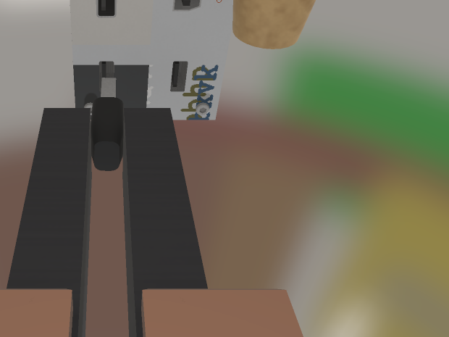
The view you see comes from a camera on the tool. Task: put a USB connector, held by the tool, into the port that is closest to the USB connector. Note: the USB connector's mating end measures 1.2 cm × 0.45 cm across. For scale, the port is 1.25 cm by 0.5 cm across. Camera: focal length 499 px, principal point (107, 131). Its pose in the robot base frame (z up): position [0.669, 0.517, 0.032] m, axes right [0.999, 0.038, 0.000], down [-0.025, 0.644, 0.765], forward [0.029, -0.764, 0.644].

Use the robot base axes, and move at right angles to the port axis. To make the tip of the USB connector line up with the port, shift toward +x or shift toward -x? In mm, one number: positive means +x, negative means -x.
-0.8
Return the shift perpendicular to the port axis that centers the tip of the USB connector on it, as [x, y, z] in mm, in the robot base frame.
[-0.8, 0.0, 2.3]
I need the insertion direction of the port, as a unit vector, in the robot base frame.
[0.04, -1.00, 0.00]
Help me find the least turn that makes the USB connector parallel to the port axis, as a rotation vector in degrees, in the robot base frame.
[2, 0, -1]
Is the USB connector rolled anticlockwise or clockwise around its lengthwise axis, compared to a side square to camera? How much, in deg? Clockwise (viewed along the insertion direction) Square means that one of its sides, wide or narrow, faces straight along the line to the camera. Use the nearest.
anticlockwise, 1 deg
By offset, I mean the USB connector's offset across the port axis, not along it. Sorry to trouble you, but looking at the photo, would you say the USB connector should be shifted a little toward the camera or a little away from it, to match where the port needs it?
away
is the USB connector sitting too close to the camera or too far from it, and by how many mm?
too close to the camera, 2.2 mm
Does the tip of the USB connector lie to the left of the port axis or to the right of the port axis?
right
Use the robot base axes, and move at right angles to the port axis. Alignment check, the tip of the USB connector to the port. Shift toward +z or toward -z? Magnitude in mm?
+z, 2.3 mm
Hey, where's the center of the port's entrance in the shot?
(106, 76)
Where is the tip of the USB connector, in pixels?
(108, 93)
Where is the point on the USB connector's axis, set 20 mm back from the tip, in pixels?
(107, 132)
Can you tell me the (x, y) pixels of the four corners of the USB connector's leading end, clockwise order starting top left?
(101, 77), (116, 77), (115, 108), (101, 108)
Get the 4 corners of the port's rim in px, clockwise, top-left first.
(98, 61), (113, 61), (113, 91), (99, 91)
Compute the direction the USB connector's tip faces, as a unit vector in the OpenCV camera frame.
[0.02, -0.62, 0.78]
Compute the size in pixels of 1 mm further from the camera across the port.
2.4
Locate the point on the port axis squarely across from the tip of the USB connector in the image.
(106, 98)
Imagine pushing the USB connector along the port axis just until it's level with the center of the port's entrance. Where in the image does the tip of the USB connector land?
(108, 71)
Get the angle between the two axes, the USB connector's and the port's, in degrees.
2 deg
